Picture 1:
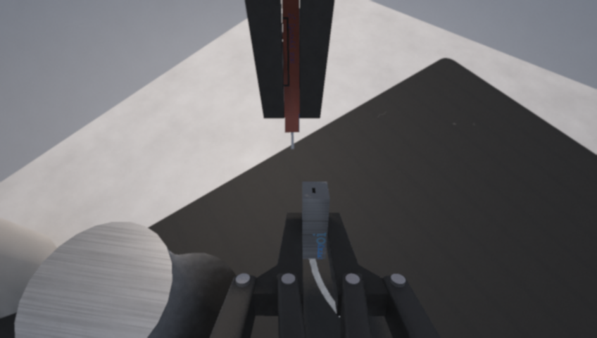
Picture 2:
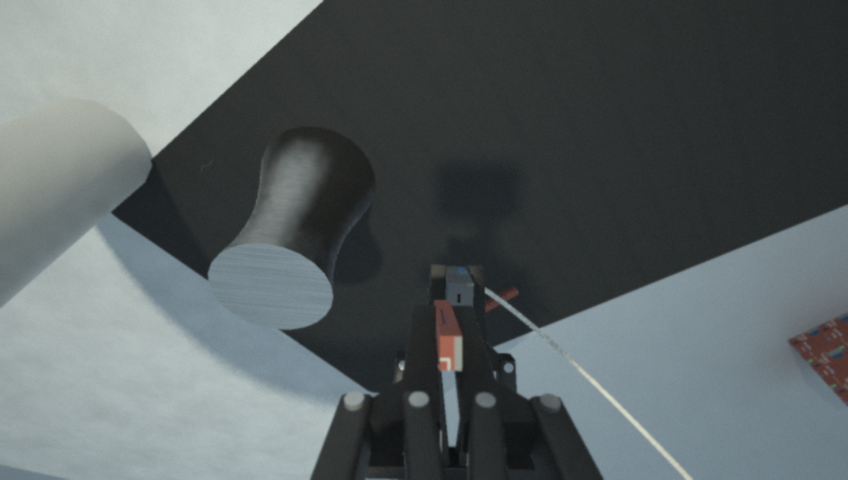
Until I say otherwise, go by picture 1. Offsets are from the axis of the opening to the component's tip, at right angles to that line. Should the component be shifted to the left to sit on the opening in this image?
No
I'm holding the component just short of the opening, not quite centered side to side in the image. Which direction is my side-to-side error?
Leftward.
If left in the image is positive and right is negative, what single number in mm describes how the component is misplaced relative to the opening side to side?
+9 mm
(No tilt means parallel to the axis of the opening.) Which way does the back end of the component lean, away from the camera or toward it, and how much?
Away from the camera, 7 degrees.
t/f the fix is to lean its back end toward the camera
true
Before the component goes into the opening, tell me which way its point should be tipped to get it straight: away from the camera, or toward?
Away
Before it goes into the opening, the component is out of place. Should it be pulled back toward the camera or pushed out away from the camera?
Pulled back
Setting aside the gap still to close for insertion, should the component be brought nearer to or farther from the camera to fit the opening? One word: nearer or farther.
nearer
